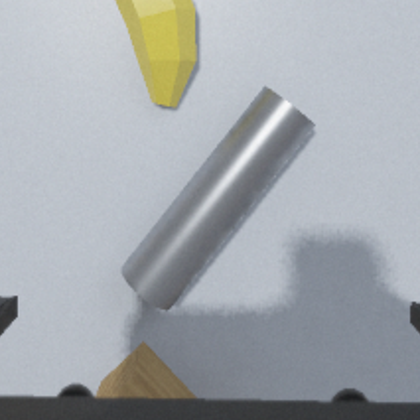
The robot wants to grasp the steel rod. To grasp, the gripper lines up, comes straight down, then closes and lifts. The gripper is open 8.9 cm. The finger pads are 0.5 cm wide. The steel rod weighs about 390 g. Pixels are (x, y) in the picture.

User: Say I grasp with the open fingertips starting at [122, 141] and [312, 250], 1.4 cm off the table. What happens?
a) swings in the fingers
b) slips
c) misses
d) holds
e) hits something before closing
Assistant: d
